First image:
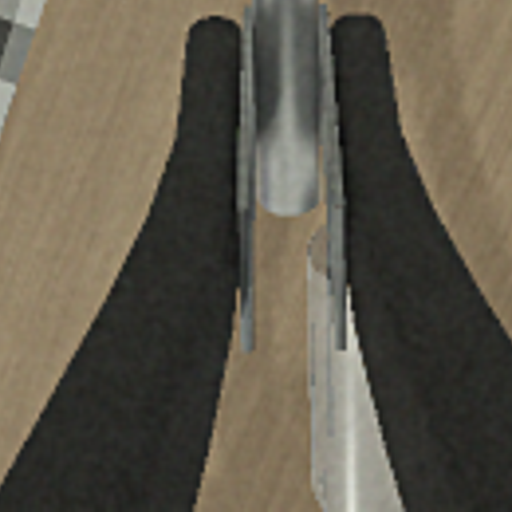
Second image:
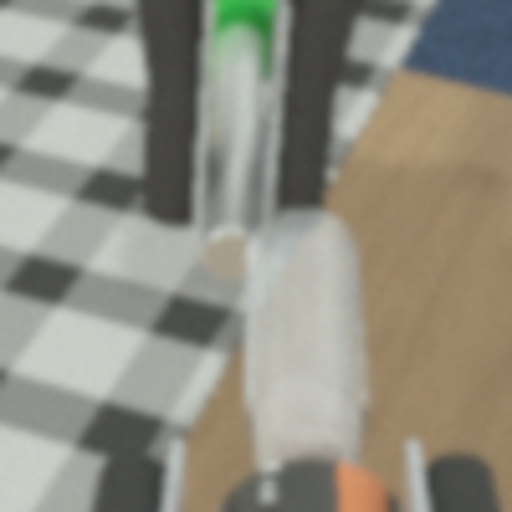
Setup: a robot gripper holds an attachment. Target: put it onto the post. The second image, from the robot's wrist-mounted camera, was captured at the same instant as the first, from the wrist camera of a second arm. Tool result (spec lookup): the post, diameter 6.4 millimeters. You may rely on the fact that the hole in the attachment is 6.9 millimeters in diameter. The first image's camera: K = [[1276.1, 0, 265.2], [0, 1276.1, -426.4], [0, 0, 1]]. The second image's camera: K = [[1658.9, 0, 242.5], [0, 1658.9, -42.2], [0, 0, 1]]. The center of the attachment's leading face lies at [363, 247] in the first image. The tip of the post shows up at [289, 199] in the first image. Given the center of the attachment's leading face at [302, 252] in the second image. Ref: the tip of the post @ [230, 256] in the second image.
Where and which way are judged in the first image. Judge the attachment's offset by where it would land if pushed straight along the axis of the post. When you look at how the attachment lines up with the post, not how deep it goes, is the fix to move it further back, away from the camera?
Yes
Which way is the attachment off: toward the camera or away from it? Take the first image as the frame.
Toward the camera, 3 mm.
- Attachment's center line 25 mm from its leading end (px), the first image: [365, 483]
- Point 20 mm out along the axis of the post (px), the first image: [292, 385]
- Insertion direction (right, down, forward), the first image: [-0.02, -0.99, -0.12]
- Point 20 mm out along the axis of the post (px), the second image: [225, 386]
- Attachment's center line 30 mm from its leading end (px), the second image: [308, 465]
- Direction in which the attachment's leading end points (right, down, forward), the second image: [0.02, -0.42, 0.91]
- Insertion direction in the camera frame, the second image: [0.02, -0.42, 0.91]
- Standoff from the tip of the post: 3 mm
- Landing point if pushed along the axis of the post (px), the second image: [302, 234]
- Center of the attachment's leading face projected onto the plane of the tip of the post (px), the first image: [362, 217]
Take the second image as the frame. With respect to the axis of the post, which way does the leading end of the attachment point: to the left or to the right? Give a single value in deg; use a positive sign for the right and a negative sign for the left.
0
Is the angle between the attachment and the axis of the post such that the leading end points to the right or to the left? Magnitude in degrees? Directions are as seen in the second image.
0°
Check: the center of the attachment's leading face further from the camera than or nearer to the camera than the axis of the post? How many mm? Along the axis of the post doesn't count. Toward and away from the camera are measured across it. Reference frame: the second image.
Nearer, 3 mm
